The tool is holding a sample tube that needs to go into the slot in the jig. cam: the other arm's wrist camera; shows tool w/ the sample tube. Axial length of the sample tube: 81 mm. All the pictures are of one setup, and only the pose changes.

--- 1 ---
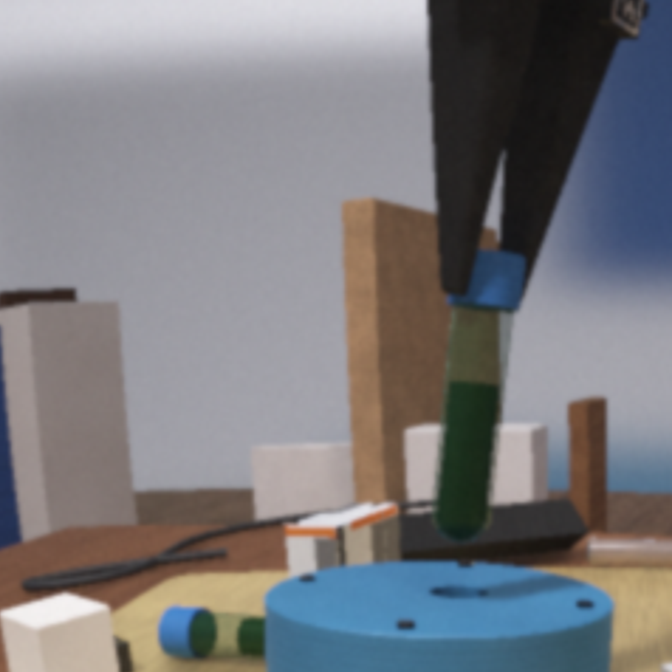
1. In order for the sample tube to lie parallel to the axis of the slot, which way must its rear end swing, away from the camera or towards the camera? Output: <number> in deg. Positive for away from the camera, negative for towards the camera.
-1.9

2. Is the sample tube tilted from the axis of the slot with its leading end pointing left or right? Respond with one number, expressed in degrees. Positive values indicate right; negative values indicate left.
-3.9

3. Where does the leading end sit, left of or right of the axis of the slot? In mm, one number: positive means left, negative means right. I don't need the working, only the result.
+0.4
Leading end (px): [458, 542]
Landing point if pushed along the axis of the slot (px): [456, 601]

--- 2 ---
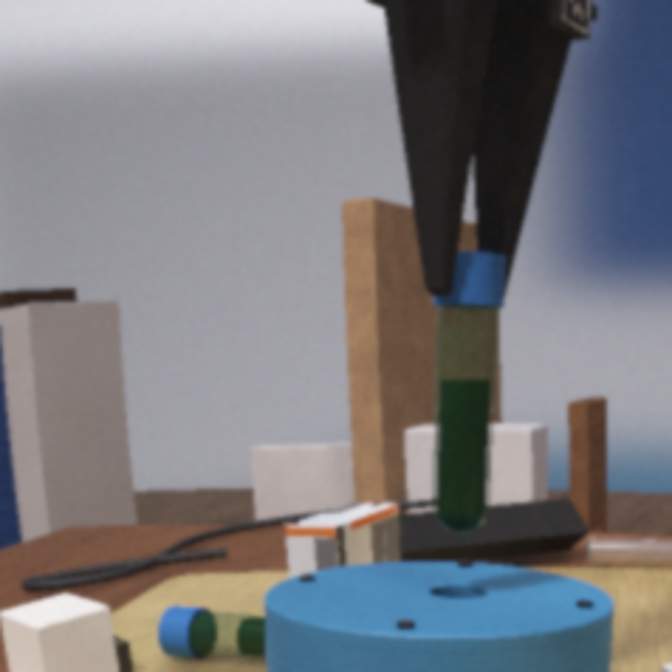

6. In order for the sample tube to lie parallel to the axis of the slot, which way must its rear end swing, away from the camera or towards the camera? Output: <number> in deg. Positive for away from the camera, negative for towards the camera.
0.0

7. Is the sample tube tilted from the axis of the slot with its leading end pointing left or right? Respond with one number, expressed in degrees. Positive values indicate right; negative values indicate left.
0.0

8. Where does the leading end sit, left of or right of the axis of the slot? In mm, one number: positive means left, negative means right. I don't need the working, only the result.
0.0
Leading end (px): [460, 532]
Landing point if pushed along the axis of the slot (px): [458, 592]

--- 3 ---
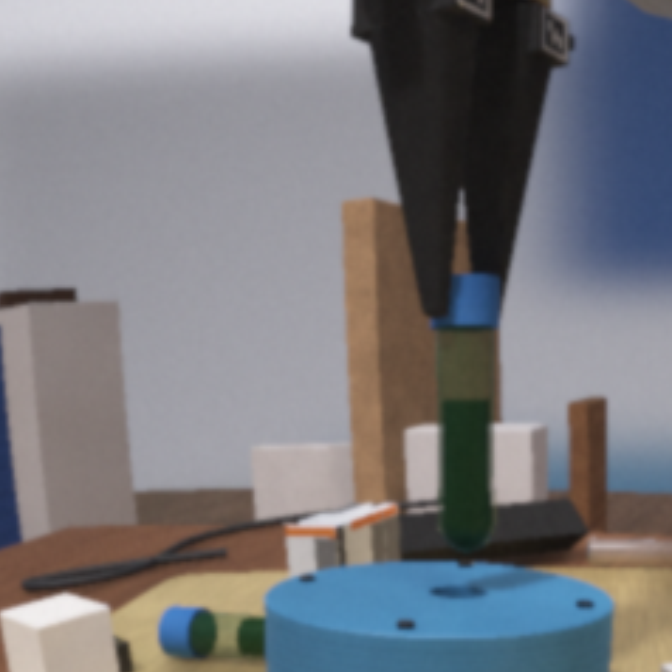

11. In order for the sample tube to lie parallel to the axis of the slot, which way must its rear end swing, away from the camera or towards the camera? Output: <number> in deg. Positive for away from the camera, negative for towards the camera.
-3.5

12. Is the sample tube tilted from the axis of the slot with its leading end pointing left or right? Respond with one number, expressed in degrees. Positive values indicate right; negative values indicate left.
+2.6

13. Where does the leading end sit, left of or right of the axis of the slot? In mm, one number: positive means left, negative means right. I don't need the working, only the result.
-2.3
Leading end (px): [467, 550]
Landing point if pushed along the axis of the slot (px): [466, 590]

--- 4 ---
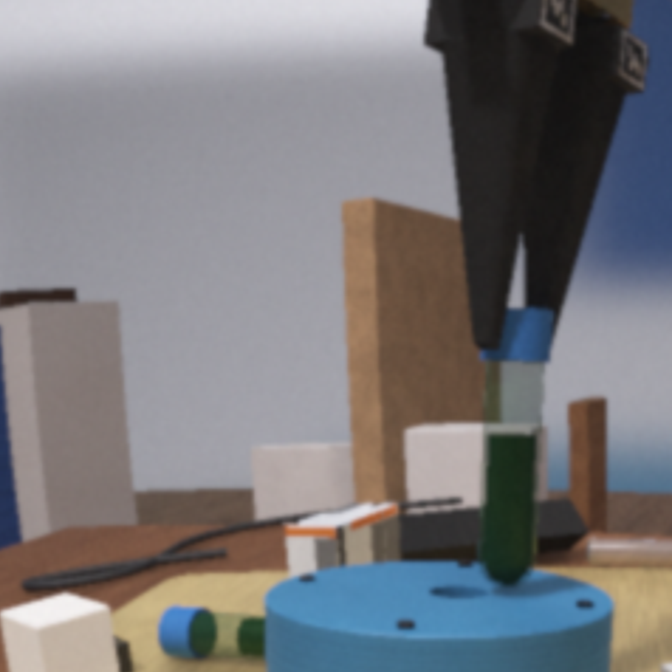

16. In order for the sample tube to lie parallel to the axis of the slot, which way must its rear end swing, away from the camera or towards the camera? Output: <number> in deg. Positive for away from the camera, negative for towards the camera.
0.0

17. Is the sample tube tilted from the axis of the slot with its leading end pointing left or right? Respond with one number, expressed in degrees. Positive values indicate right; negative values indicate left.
0.0

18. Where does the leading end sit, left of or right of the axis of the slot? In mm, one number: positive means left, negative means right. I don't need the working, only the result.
-14.0
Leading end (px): [506, 586]
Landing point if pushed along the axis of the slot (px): [505, 594]
